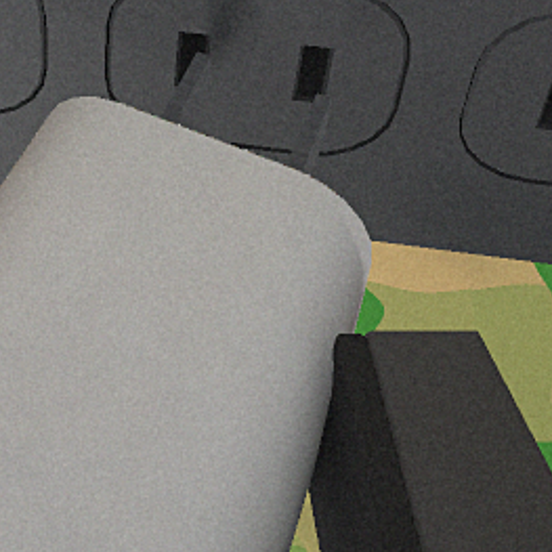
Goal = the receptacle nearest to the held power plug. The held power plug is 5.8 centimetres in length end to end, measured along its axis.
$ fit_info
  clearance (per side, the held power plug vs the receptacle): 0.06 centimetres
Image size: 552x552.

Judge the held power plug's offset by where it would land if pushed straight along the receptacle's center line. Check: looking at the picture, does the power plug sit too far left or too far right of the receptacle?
Too far right
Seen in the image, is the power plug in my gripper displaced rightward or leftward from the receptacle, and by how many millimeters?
Rightward, 0.9 mm
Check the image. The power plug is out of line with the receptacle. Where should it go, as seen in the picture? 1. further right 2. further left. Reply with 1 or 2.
2
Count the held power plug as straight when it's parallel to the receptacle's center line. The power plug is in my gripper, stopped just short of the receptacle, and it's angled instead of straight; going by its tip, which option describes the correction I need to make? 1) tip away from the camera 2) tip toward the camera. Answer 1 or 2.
2
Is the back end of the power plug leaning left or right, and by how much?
Left, 18.2°
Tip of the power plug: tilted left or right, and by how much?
Right by 18.2°
